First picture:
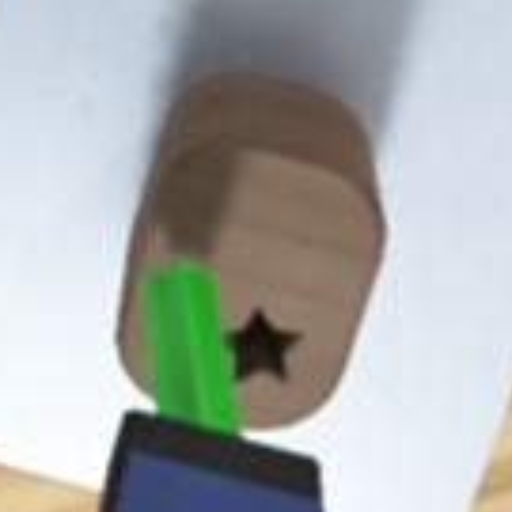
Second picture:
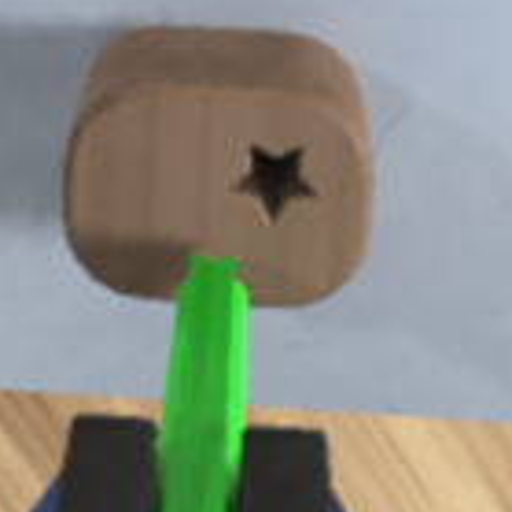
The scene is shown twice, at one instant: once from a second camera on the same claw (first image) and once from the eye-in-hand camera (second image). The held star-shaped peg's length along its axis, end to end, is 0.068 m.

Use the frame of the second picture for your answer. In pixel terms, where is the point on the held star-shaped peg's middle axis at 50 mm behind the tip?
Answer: (196, 491)
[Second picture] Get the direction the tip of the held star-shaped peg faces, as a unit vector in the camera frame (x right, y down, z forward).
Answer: [0.08, -0.19, 0.98]
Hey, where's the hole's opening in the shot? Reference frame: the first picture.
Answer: (259, 348)
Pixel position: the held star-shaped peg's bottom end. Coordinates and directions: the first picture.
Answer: (177, 284)
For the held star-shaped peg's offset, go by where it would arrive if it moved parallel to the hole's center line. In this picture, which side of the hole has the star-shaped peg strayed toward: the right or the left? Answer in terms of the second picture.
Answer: It has strayed toward the left.
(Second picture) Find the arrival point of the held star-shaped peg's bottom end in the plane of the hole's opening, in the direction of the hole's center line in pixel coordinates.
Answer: (213, 268)
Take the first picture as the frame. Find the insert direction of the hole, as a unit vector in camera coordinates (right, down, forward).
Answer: [0.07, -0.29, 0.96]
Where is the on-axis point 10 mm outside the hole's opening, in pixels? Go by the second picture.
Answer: (274, 218)
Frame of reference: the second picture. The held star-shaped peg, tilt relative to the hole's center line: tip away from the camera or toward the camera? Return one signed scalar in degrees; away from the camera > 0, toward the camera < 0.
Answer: 6
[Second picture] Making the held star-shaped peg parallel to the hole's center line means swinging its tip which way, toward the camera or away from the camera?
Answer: toward
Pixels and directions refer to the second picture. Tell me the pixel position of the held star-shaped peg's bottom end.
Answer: (212, 280)
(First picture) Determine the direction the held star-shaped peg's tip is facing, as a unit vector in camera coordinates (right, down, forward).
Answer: [-0.03, -0.30, 0.95]
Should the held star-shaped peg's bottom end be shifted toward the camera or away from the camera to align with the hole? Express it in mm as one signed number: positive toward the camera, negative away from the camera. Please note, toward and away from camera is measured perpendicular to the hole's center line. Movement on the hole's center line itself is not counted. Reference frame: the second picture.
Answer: 11
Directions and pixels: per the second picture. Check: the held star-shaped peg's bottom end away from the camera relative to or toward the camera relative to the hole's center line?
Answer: away
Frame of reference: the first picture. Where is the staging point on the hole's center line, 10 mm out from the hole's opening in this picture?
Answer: (260, 392)
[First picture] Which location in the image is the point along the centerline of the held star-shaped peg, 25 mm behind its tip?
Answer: (194, 403)
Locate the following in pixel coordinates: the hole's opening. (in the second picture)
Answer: (273, 180)
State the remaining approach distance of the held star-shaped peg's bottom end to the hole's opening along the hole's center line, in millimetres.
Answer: 3 mm
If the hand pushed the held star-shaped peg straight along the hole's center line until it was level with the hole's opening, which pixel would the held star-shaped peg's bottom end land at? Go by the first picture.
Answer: (178, 272)
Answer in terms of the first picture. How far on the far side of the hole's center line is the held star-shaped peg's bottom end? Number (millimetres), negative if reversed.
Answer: -9
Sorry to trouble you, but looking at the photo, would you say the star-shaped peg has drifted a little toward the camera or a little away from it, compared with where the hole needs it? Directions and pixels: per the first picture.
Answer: toward
